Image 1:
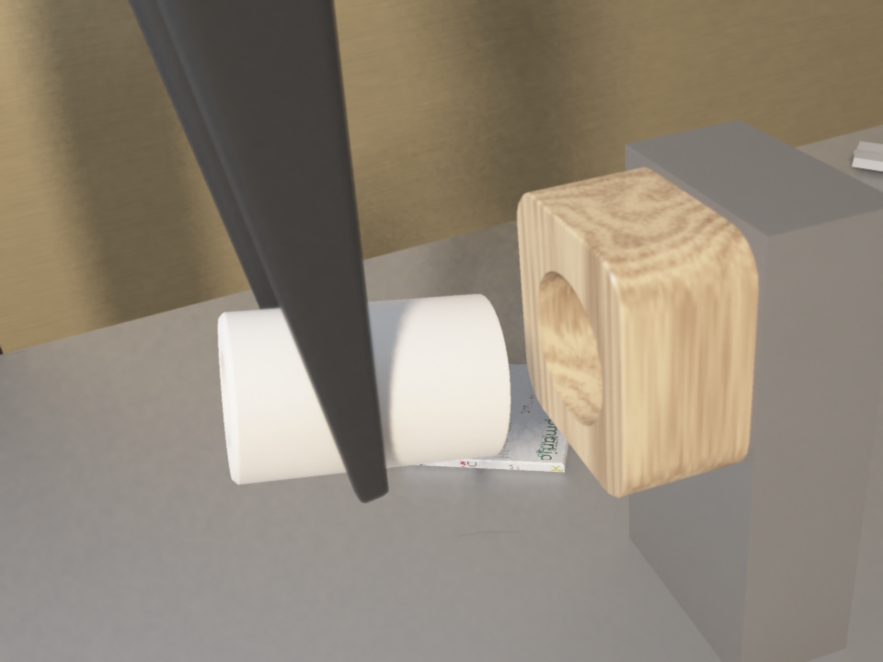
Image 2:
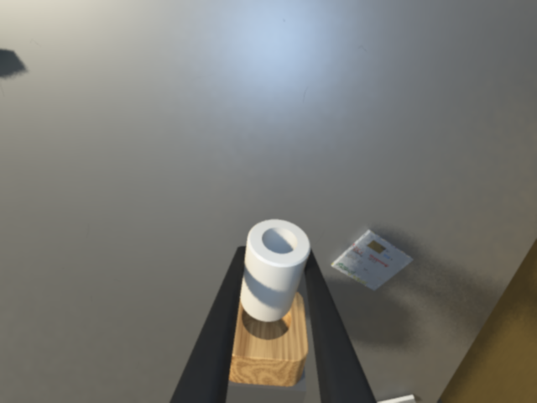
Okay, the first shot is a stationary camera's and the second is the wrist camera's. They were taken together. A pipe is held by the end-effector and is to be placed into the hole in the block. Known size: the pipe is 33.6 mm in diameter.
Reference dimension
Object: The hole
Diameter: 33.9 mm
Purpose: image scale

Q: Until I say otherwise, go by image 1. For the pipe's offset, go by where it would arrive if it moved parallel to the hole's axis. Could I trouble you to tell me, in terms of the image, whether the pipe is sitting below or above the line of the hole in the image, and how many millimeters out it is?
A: Below, 0.9 mm
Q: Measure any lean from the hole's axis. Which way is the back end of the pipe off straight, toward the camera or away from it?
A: Toward the camera, by 2°.
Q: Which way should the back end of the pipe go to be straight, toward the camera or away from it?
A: Away from the camera, by 2°.
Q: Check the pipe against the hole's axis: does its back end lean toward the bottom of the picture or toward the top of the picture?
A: Up
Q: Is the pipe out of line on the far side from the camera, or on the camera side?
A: On the camera side, 1.4 mm.
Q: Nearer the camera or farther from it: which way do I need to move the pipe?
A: Farther from it.
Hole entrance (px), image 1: (568, 348)
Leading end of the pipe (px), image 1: (483, 374)
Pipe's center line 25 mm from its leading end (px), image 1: (365, 385)
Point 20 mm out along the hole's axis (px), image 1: (479, 371)
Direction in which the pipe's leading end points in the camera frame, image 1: [0.97, -0.08, 0.24]
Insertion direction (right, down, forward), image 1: [0.95, -0.23, 0.21]
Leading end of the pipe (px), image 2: (266, 296)
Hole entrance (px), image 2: (266, 316)
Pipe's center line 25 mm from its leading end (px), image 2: (272, 272)
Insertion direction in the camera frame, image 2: [-0.09, 0.86, 0.50]
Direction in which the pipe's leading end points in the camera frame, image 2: [-0.13, 0.77, 0.62]
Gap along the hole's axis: 19.6 mm
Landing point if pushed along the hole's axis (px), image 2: (264, 316)
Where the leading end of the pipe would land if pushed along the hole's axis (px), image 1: (571, 352)
